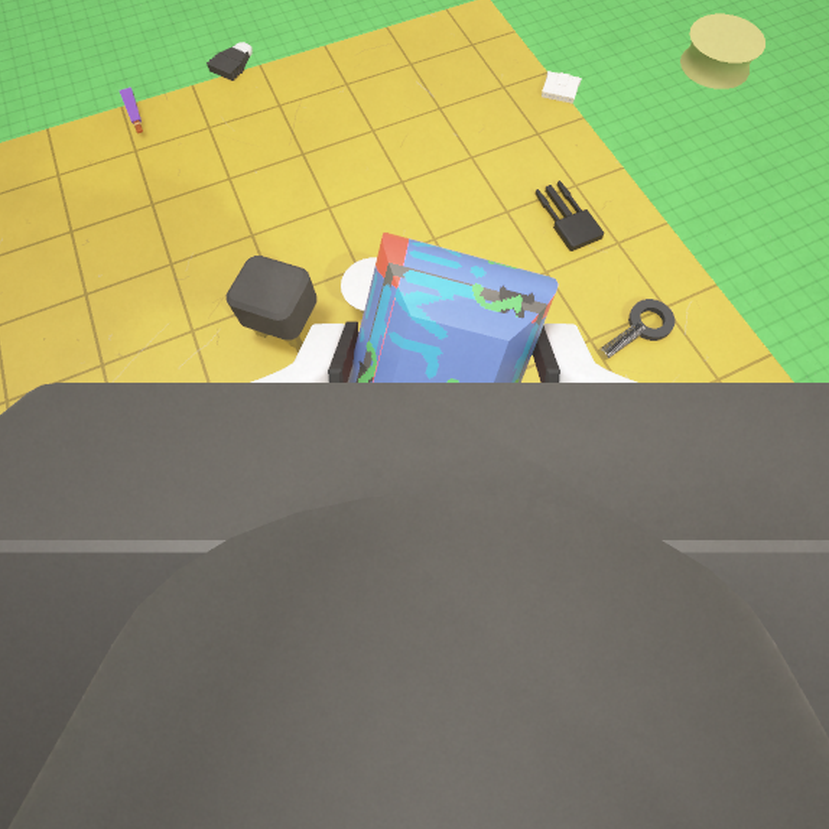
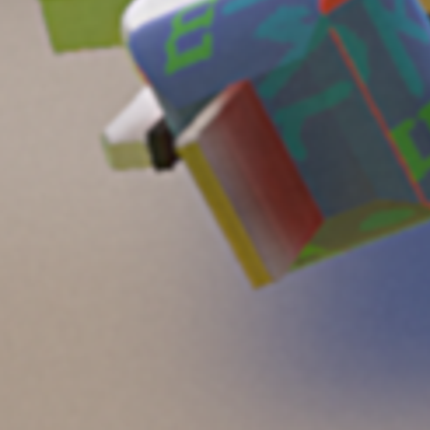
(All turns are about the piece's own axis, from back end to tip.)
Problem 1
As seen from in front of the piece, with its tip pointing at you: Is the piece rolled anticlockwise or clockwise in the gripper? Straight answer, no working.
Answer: anticlockwise
